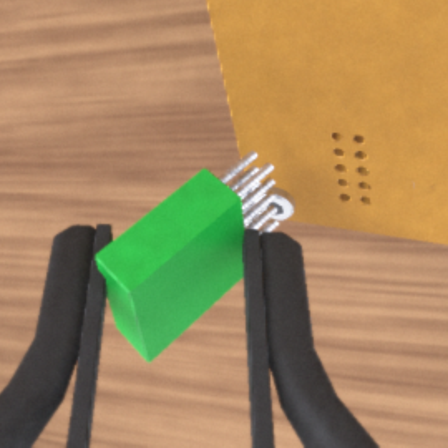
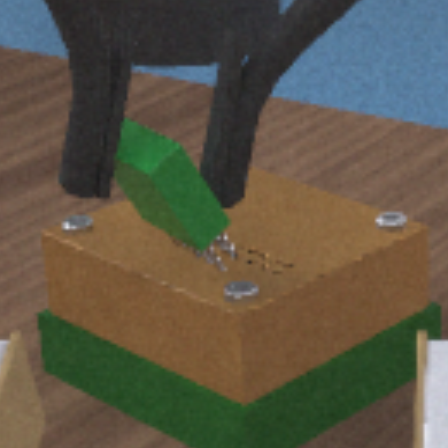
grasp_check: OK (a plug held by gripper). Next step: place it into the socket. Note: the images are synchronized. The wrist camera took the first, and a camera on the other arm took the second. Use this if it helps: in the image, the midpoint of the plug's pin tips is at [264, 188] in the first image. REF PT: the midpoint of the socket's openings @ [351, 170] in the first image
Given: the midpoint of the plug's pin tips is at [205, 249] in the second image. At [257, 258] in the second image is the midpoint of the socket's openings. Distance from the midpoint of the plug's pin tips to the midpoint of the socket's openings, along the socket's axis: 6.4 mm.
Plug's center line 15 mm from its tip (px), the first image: [196, 247]
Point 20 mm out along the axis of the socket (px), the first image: [327, 275]
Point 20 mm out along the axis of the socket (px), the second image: [252, 164]
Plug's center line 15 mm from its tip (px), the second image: [170, 197]
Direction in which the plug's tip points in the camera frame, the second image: [0.31, 0.67, 0.68]
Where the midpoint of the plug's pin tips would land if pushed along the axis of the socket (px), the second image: [208, 279]
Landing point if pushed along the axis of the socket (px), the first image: [274, 158]

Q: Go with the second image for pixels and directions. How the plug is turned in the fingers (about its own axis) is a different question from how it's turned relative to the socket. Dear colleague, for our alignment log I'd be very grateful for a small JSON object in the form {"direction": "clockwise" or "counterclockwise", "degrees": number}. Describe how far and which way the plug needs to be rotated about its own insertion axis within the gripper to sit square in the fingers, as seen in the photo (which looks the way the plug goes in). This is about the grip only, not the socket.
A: {"direction": "clockwise", "degrees": 12.0}

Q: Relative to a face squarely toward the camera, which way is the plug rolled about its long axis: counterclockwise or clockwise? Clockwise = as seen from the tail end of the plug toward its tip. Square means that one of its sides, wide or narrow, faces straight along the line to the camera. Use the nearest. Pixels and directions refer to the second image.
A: Counterclockwise

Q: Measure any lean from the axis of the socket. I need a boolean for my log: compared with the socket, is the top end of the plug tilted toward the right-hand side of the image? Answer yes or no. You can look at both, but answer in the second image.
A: no

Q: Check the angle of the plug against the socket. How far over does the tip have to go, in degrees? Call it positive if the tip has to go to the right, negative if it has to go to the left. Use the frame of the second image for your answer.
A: -22.2°

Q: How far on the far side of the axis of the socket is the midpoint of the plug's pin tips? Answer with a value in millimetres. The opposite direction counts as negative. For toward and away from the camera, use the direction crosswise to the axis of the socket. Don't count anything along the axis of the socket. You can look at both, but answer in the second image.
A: -8

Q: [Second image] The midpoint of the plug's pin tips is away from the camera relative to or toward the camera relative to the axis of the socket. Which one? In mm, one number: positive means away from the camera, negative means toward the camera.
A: -8

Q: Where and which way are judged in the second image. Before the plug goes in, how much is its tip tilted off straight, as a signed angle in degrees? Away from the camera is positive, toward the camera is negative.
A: +20.3°

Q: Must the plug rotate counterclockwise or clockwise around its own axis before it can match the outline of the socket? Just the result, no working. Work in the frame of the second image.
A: Counterclockwise

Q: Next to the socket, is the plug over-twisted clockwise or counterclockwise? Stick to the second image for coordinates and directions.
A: clockwise
